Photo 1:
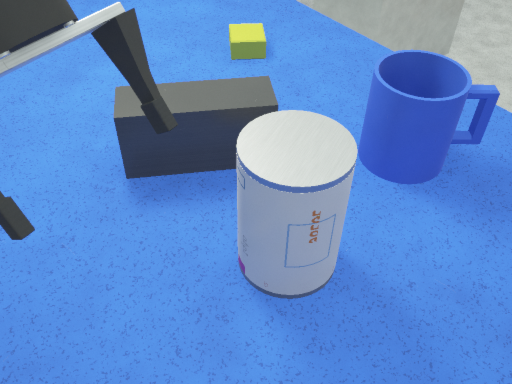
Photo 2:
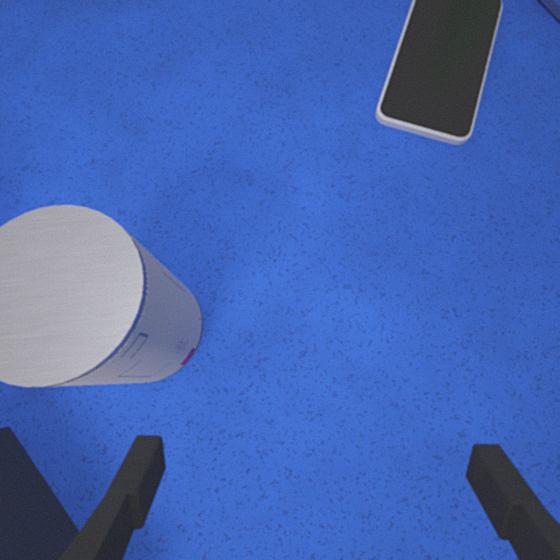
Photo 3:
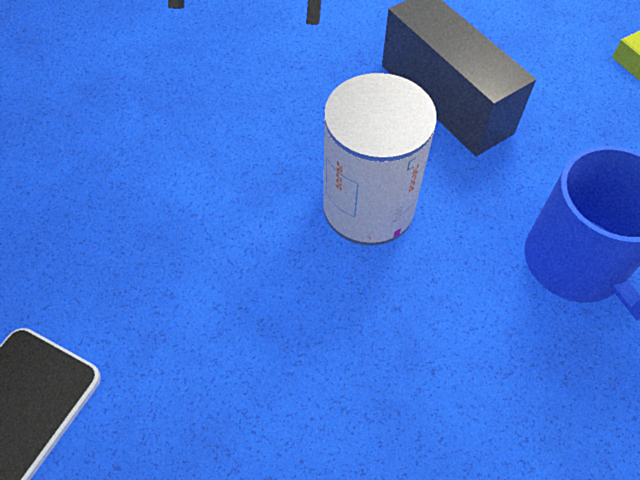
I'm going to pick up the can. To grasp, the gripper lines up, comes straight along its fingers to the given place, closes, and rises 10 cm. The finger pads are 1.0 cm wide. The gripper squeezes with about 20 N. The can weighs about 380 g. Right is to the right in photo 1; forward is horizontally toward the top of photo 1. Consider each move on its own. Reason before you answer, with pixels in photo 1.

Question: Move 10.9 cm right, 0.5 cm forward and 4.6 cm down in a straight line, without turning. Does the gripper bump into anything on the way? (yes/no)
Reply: Path of the gripper's tip: [103, 176] to [309, 231]
Height above the table: 13.1 cm to 8.5 cm
After 4.8 cm, a finger hits the can at [241, 152].
Answer: yes

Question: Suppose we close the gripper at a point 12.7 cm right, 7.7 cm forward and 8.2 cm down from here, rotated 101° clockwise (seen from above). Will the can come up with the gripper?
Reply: Open fingertips: [277, 161] and [371, 224]
Their height above the table: 4.9 cm
Way in: clear.
The fingers overlap it by 1.4 cm from their tips.
They meet a corner or a slope.
That's too steep for friction to hold.
Answer: No
